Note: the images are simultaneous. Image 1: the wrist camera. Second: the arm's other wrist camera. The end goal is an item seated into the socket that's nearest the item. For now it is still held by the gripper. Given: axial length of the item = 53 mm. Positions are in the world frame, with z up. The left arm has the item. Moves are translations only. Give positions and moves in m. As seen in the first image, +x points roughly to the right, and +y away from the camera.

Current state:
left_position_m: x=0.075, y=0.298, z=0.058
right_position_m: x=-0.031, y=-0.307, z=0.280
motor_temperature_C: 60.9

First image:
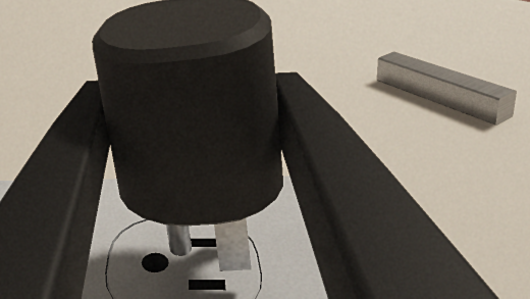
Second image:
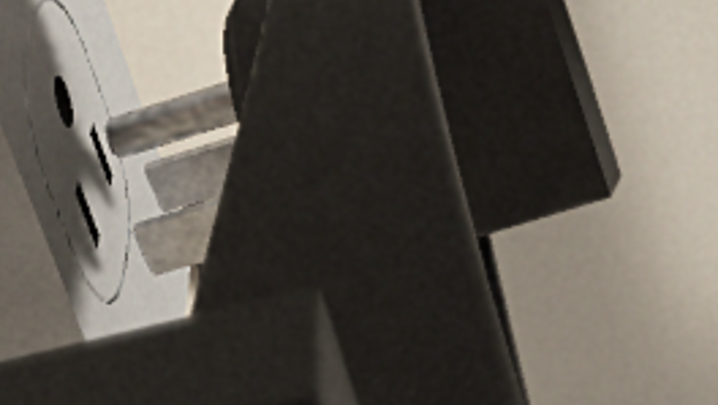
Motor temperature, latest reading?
60.9 C
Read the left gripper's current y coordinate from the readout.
0.298 m
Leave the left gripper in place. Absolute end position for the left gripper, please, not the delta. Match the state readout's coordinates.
x=0.075, y=0.298, z=0.058
